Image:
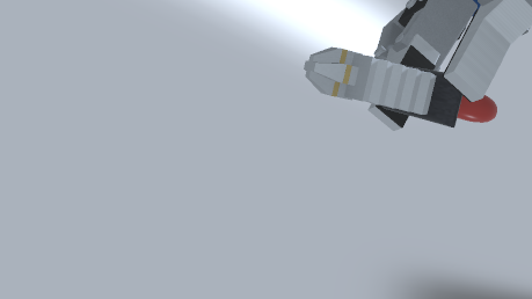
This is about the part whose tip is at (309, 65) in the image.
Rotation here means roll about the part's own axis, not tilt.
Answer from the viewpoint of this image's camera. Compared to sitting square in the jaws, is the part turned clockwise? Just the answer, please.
Yes
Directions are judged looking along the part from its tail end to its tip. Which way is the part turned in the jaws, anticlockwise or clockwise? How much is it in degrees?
Anticlockwise, 22°
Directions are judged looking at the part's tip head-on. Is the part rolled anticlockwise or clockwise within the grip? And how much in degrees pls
Clockwise, 22°
